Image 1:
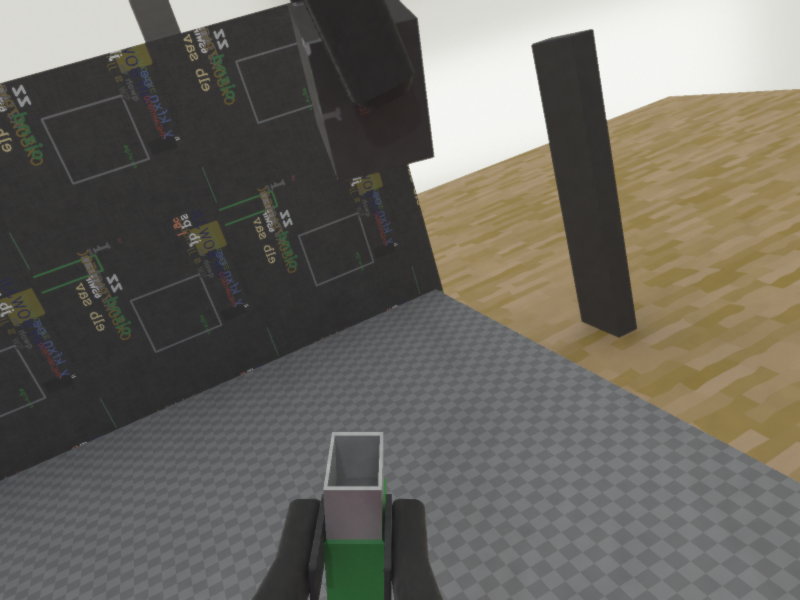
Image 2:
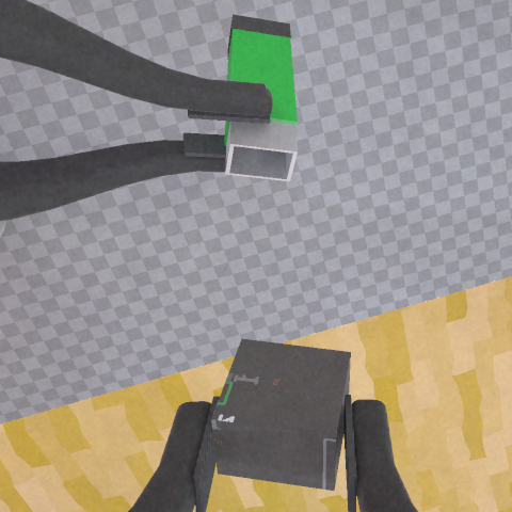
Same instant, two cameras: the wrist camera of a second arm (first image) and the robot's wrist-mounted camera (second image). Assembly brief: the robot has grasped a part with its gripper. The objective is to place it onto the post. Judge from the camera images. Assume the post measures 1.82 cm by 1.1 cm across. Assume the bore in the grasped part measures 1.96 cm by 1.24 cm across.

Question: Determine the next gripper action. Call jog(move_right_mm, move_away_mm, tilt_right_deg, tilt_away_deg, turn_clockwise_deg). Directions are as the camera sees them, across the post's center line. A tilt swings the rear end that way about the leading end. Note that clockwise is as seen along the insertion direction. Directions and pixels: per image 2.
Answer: jog(-6.5, -5.5, 14, 12, 13)
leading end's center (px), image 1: (372, 141)
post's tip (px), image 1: (355, 459)
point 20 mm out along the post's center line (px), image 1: (352, 373)
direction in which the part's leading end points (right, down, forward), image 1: [0.15, 0.75, 0.65]
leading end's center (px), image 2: (296, 371)
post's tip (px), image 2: (261, 163)
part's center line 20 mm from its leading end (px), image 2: (275, 450)
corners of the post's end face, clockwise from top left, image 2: (230, 143), (297, 151), (290, 181), (225, 174)
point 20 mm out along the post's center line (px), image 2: (262, 215)
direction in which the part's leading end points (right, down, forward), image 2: [0.15, -0.52, 0.84]
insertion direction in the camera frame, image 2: [-0.09, -0.69, 0.71]
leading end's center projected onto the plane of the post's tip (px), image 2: (285, 177)
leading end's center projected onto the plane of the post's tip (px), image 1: (376, 436)
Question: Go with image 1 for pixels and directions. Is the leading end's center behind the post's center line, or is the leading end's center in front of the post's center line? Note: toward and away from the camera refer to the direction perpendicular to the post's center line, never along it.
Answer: behind
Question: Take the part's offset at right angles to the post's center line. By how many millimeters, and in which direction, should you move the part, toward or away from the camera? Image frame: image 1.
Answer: 7.2 mm toward the camera
